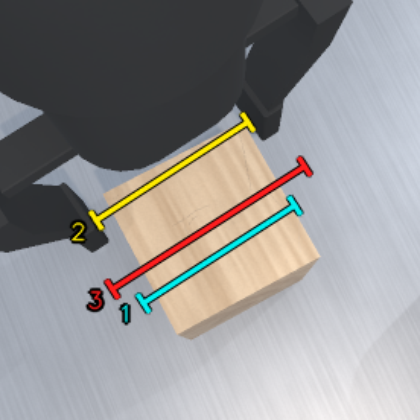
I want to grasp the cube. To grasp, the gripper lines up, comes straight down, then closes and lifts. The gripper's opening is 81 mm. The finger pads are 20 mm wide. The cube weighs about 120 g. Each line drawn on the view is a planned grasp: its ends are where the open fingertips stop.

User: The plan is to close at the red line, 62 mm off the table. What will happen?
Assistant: The fingers miss it, and close on air.
